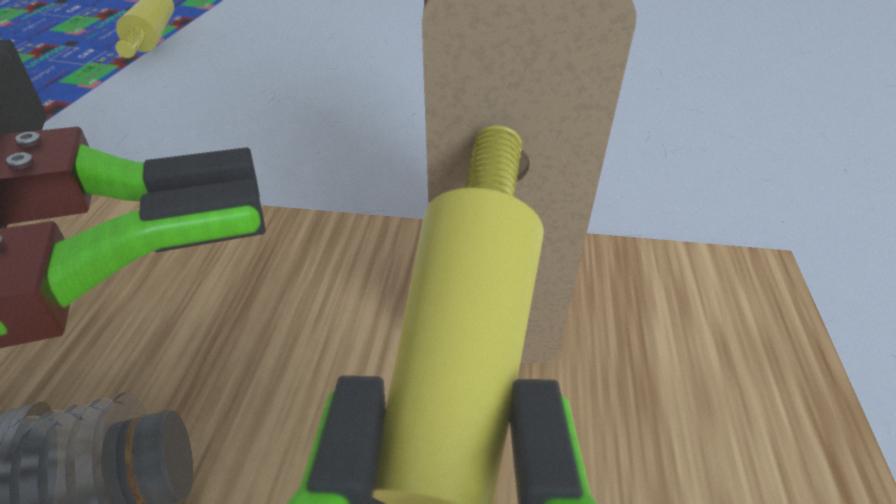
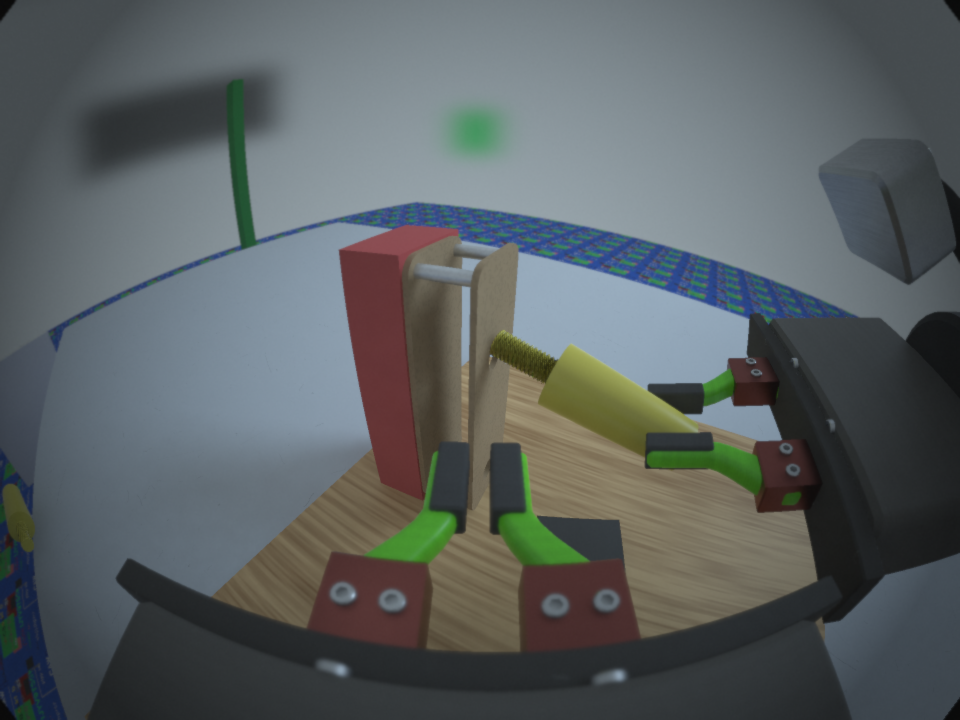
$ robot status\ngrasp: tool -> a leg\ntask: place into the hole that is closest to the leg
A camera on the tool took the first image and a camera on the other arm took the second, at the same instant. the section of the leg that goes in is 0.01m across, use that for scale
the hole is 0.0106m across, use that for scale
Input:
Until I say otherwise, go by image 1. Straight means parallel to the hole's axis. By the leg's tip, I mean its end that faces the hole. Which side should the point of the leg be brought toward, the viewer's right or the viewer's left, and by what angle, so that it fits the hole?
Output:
The viewer's left, 11°
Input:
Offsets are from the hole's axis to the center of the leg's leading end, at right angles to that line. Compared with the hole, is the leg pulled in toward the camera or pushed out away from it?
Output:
Pulled in
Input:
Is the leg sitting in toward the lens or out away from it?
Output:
in
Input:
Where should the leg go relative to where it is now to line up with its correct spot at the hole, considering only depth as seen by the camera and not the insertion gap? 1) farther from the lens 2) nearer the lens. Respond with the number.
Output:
1
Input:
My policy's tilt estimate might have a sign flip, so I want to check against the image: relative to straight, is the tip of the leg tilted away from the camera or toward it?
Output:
The tip is tilted toward the camera.
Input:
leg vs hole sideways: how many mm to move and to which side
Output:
1 mm, right
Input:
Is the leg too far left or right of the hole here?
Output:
left
